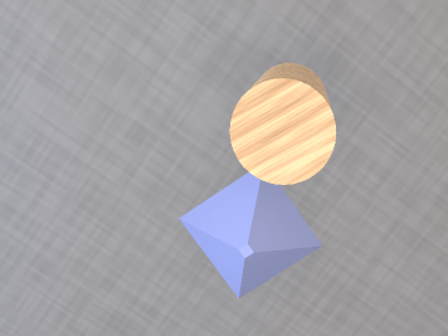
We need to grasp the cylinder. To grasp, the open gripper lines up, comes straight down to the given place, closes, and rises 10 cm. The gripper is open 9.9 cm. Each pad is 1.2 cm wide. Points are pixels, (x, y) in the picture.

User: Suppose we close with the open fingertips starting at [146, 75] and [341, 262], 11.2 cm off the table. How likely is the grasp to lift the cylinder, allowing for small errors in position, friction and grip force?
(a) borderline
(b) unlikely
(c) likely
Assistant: b
